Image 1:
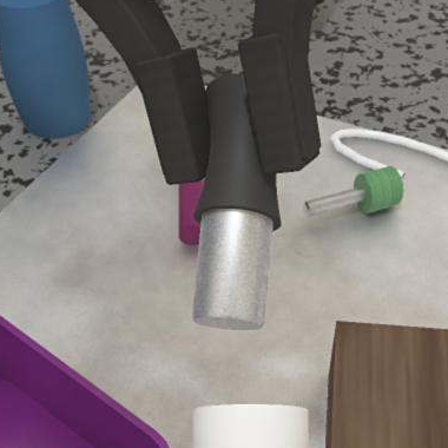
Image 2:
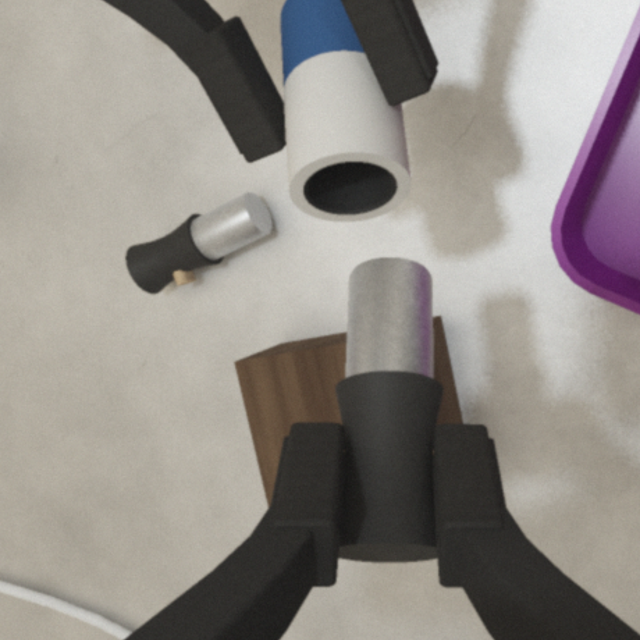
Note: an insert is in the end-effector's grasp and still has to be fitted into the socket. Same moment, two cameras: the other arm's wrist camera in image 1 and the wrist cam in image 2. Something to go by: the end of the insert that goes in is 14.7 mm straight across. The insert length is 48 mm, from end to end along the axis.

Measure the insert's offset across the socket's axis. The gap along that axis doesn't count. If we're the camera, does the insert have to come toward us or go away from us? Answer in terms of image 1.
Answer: toward us
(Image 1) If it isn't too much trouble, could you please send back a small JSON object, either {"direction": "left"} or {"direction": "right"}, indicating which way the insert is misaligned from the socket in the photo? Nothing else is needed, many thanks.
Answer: {"direction": "left"}
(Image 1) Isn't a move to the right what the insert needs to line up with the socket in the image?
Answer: Yes
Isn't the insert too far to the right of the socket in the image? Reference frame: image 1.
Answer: No
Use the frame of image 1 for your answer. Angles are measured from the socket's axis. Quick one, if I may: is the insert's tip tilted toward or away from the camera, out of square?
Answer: Away
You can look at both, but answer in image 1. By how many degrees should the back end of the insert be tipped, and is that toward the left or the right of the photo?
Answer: 5°, toward the left.
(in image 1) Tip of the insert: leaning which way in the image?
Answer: Left
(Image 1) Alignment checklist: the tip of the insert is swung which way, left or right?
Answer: left
